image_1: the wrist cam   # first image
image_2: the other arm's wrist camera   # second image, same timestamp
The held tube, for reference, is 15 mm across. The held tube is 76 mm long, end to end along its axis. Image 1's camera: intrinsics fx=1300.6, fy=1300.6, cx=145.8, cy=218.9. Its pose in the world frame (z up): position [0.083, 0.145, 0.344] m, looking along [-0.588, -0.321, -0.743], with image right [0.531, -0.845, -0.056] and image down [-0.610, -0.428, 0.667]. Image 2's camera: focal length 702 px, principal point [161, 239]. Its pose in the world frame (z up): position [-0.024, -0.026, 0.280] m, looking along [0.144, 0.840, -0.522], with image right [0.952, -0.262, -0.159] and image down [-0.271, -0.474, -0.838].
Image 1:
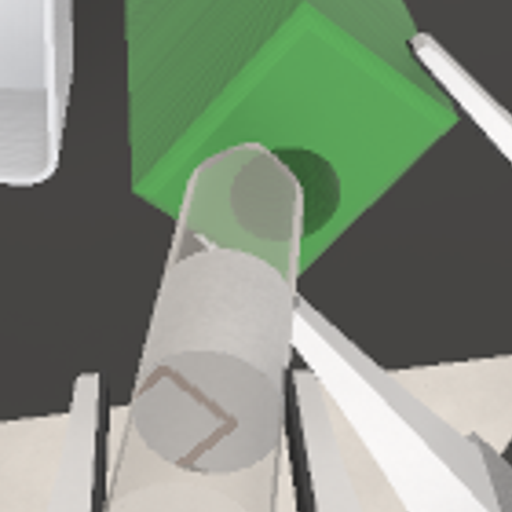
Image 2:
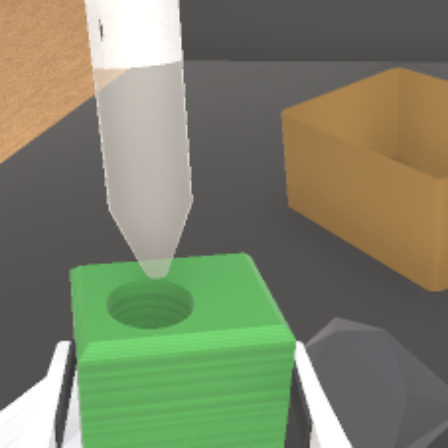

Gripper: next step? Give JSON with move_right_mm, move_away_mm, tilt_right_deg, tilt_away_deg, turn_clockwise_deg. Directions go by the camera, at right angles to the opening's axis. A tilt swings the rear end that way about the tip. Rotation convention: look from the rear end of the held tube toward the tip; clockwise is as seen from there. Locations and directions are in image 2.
{"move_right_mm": -1.2, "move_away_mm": -8.5, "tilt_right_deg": 5, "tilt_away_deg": -9, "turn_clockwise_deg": 0}
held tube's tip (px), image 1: [252, 154]
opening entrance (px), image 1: [285, 195]
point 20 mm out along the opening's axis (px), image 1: [303, 279]
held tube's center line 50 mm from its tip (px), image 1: [214, 371]
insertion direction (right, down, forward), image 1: [-0.03, -0.55, 0.84]
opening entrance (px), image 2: [150, 302]
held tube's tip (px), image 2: [156, 274]
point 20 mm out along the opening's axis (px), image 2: [149, 198]
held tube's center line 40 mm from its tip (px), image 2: [136, 50]
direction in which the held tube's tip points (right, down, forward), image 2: [0.08, 0.94, 0.33]
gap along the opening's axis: 0.5 mm
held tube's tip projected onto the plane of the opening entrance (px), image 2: [156, 276]
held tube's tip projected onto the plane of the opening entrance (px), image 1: [251, 152]
